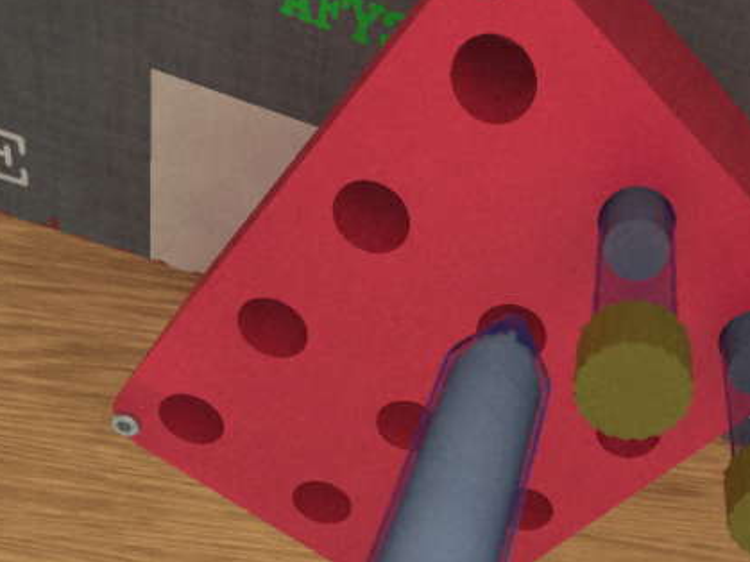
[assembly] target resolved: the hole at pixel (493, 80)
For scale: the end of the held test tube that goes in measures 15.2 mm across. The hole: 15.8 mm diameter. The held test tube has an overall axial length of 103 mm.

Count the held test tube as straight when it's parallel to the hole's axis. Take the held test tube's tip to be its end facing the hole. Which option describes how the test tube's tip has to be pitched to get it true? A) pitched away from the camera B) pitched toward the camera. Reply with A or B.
A
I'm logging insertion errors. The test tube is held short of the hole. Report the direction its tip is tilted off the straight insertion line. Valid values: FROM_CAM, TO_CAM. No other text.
TO_CAM
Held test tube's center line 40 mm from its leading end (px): x=452, y=521
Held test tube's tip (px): x=513, y=323
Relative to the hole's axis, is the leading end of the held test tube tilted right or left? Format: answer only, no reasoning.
Right
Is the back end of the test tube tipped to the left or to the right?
left
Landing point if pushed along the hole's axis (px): x=546, y=161
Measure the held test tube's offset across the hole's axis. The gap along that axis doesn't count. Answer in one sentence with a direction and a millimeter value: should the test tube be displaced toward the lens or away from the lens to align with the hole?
It should be displaced 11.2 mm toward the lens.
